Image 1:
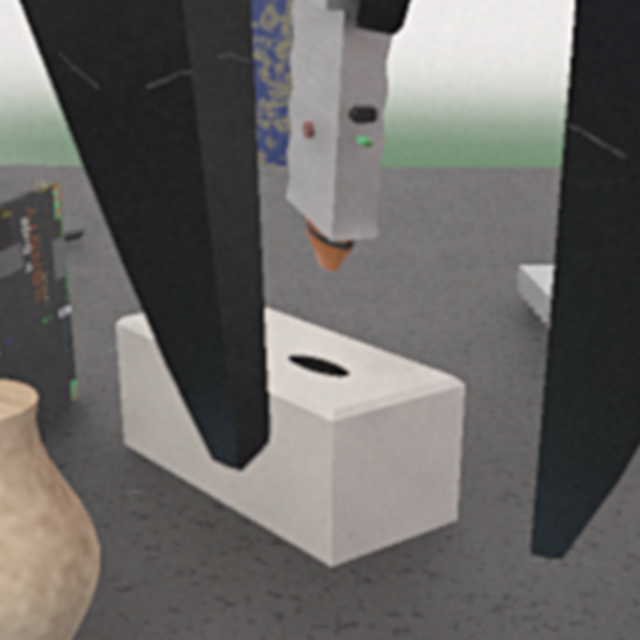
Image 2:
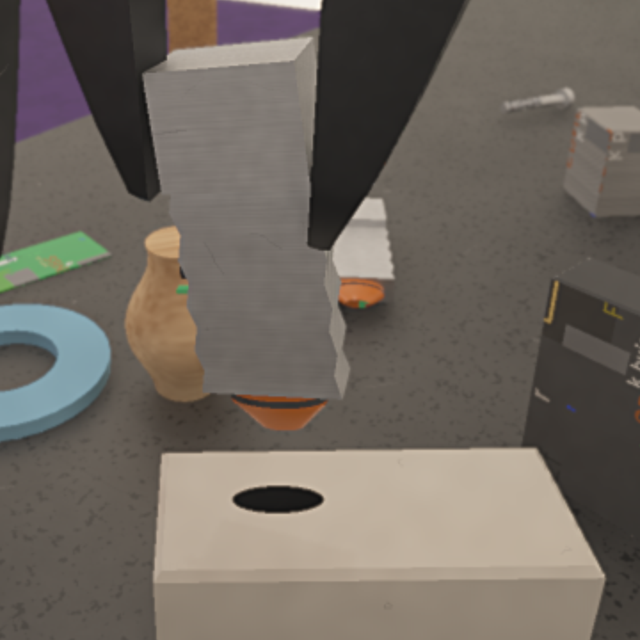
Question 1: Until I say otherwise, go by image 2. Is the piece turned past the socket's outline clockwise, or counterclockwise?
clockwise

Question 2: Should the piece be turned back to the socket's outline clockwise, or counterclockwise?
counterclockwise

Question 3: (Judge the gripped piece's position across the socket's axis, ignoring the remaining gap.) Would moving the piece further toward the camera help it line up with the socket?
No

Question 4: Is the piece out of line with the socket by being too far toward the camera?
Yes

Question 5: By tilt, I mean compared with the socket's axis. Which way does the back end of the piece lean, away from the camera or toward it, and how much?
Away from the camera, 2 degrees.

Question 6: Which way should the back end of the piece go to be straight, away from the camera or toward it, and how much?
Toward the camera, 2 degrees.

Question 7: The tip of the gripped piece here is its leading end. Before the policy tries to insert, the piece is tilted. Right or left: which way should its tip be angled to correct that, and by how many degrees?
Left, 8 degrees

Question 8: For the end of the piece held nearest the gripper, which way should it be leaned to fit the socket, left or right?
right

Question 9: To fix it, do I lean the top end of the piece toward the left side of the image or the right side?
Right side

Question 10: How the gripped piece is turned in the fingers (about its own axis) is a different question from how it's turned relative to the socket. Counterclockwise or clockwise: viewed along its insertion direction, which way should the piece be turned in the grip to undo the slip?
It should be turned clockwise in the grip.
